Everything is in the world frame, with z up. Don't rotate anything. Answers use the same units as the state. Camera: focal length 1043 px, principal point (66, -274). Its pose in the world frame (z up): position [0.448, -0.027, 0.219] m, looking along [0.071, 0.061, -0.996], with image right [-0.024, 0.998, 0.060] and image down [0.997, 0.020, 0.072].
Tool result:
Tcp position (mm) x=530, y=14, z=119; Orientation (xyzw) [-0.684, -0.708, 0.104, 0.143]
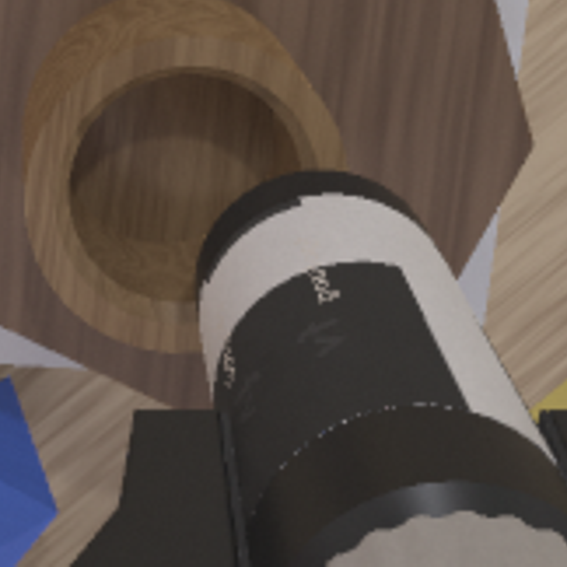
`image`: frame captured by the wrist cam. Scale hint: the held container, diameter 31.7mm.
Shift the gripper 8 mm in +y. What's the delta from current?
x=0, y=8, z=0
